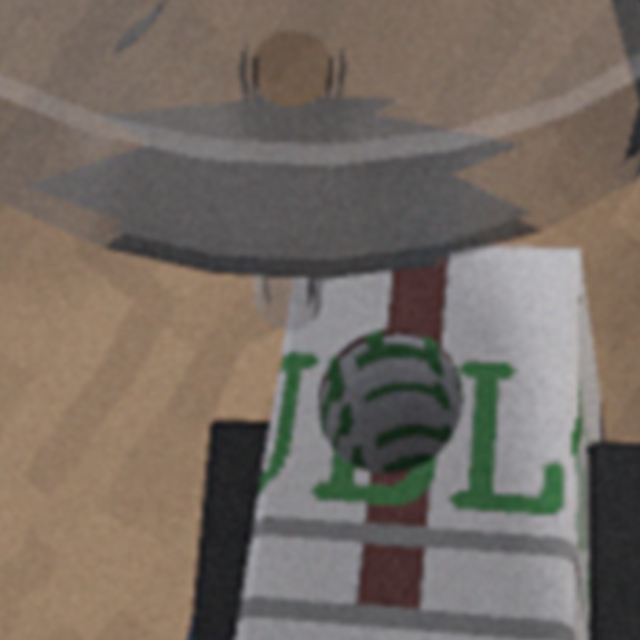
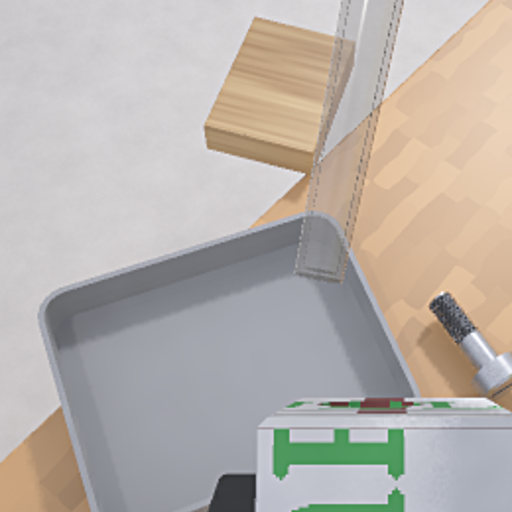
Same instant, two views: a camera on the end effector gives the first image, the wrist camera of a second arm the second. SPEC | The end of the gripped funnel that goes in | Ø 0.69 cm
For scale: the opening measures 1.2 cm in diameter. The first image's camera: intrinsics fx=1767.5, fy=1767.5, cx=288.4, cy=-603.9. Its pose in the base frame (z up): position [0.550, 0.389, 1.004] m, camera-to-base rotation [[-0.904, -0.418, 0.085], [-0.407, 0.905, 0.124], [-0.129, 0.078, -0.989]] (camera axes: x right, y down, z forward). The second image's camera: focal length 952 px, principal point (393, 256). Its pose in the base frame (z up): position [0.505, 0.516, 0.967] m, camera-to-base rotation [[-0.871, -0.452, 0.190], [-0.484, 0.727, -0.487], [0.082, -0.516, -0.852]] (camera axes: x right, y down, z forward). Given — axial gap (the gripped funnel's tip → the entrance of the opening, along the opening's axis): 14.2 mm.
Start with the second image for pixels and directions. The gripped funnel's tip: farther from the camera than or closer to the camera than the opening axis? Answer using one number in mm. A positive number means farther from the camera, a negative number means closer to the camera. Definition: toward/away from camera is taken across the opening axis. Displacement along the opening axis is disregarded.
0

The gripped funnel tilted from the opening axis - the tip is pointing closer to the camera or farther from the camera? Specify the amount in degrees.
farther, 10°

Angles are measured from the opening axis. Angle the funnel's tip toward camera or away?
toward

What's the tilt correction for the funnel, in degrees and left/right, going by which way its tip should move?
11° right

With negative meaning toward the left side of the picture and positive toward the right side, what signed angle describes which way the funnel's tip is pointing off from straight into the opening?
-11°
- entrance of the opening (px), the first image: (390, 398)
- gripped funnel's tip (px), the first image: (289, 293)
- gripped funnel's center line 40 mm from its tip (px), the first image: (293, 22)
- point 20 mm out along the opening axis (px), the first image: (353, 244)
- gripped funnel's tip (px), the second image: (318, 277)
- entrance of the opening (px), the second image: (370, 403)
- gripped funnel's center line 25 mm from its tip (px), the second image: (361, 59)
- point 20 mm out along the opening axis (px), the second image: (371, 227)
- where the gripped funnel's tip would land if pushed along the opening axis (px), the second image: (317, 404)
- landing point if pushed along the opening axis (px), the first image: (317, 399)
